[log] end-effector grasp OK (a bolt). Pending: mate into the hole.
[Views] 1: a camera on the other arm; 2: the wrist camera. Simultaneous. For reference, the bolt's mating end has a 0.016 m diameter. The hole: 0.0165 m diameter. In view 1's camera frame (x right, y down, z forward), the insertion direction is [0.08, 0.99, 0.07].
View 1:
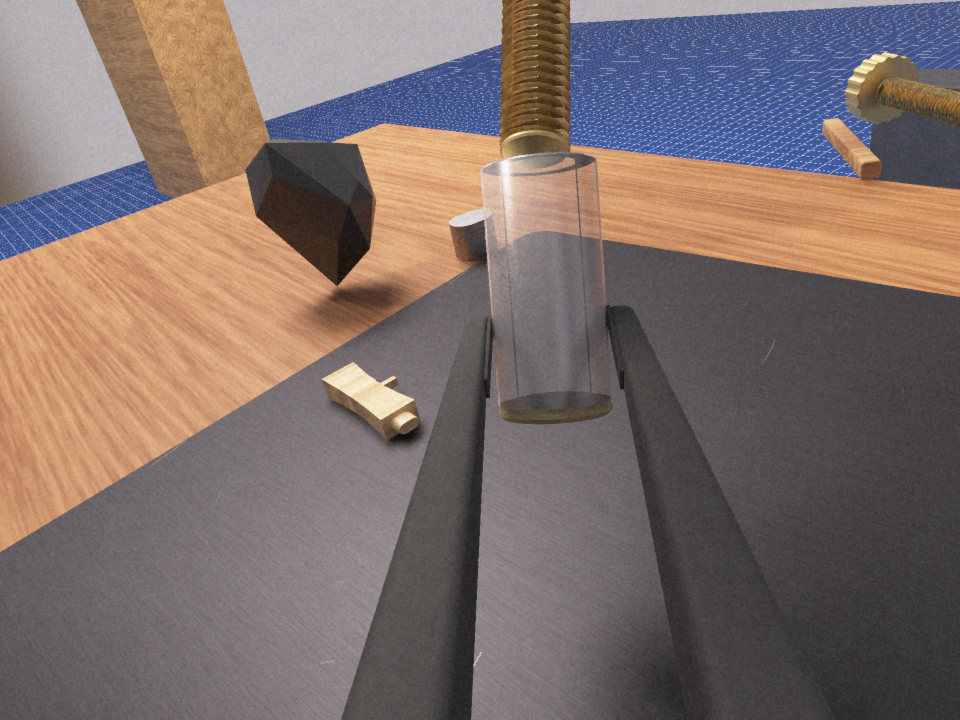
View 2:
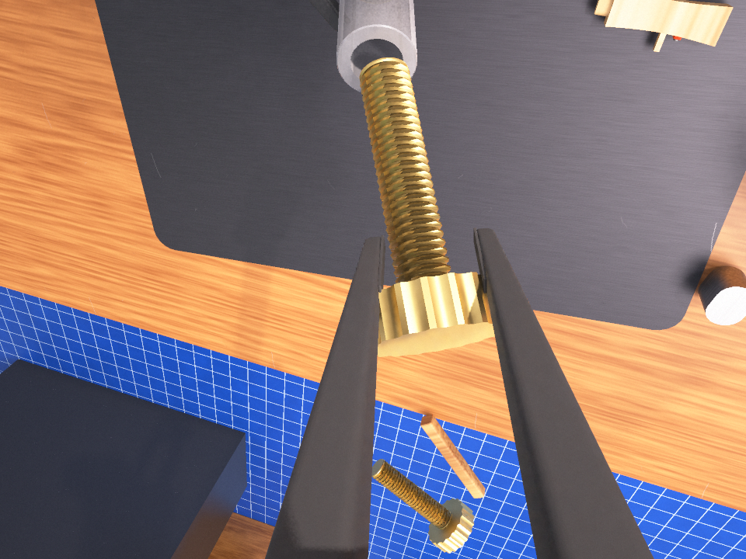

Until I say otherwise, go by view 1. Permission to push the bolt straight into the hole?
No. Tilt the bolt's rear end 4° to the left and 17° nearer to the camera, pivoting on its leading end. Shift the bolt 0.5 mm to the right and 2.5 mm nearer to the camera. Then push it straight in.
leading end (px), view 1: (534,152)
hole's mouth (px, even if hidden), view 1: (538,165)
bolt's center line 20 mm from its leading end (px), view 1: (535,72)
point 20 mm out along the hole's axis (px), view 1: (531,70)
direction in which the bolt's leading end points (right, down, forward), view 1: [-0.03, 0.97, -0.22]
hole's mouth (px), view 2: (376,62)
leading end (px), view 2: (383,73)
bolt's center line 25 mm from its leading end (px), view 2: (397,144)
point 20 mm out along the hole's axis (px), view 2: (377,106)
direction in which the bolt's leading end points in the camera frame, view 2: [-0.16, -0.95, 0.28]
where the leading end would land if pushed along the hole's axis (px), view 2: (383,66)
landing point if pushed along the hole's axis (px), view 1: (535,167)
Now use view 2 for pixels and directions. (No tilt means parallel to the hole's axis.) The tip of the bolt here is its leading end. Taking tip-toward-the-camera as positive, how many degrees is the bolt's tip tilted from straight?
16 degrees
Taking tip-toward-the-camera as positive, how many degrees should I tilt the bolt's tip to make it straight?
-16 degrees
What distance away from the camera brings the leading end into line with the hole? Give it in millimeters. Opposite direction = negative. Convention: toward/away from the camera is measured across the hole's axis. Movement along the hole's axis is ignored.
-1.5
